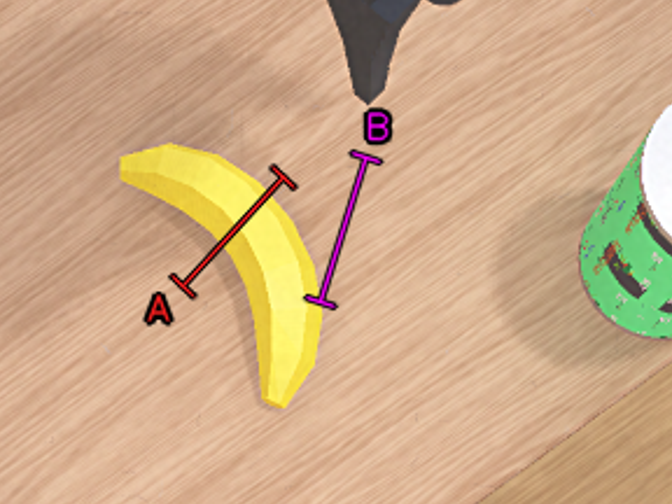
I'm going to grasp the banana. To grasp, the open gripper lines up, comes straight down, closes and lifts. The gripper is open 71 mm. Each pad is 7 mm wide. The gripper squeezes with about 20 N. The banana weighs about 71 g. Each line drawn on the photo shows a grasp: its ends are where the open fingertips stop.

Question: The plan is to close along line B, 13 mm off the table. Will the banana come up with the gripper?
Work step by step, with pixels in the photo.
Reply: Open fingertips: (320, 301) and (366, 157)
Way in: a finger hits the banana at (310, 309).
Answer: No
